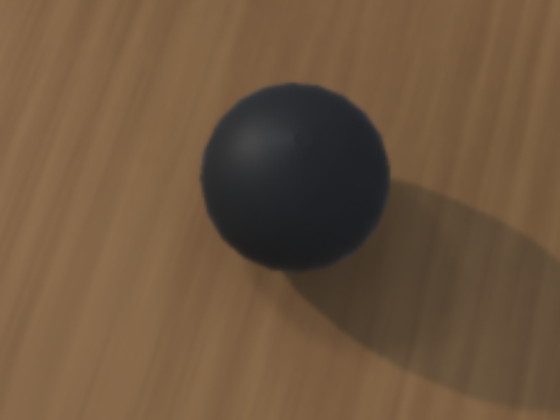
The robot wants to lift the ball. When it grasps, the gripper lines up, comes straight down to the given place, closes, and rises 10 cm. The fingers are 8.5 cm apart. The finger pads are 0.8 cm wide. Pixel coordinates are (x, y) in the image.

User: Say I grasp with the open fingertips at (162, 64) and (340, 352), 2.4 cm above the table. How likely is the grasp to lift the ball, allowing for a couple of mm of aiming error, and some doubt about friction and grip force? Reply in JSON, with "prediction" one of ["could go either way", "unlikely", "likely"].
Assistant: {"prediction": "could go either way"}
